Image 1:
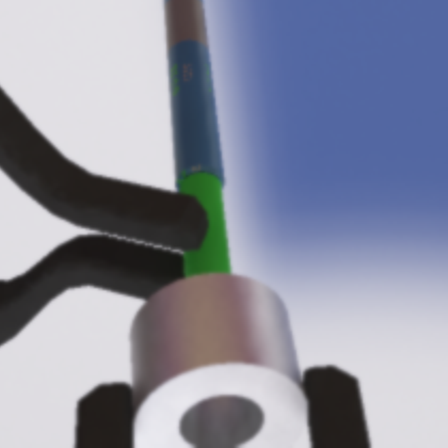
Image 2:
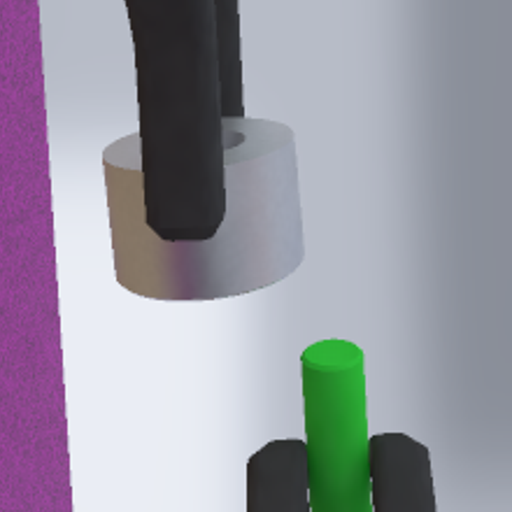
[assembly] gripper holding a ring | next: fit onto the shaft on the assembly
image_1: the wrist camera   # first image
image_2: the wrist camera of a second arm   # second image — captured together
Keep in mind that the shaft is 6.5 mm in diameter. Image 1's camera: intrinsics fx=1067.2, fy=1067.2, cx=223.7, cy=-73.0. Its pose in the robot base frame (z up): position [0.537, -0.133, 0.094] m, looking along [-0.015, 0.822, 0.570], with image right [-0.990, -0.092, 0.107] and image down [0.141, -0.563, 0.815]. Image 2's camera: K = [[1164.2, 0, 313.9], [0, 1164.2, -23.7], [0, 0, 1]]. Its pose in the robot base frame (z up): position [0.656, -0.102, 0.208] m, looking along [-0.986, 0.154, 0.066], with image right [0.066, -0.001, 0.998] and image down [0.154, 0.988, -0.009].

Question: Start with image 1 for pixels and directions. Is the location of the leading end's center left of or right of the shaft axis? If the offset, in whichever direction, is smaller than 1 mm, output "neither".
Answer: neither
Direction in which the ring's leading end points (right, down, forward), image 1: [-0.12, -0.49, 0.87]
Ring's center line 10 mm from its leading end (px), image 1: (219, 401)
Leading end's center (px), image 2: (210, 264)
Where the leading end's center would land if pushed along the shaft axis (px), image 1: (203, 260)
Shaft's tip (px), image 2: (331, 352)
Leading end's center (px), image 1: (209, 328)
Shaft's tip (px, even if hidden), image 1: (212, 320)
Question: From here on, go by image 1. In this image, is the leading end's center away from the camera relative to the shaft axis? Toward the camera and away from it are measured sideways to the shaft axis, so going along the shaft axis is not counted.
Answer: No
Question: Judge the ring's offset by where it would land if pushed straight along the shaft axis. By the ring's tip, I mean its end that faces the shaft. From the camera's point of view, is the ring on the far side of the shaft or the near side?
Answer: The near side
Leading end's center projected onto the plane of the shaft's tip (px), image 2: (218, 360)
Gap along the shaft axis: 10.5 mm
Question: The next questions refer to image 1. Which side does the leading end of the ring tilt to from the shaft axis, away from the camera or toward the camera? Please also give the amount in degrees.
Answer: Away, 2 degrees
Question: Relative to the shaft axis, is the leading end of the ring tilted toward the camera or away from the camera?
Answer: Away
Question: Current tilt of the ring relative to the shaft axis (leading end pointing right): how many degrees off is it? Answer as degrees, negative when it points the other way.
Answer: -2
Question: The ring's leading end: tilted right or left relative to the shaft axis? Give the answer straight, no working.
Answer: Left
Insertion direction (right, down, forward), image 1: [-0.09, -0.51, 0.85]
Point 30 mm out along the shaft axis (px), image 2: (315, 68)
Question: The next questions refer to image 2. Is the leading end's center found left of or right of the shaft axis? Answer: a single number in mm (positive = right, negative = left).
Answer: -11.7
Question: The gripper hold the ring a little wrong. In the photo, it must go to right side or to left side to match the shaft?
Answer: Right side
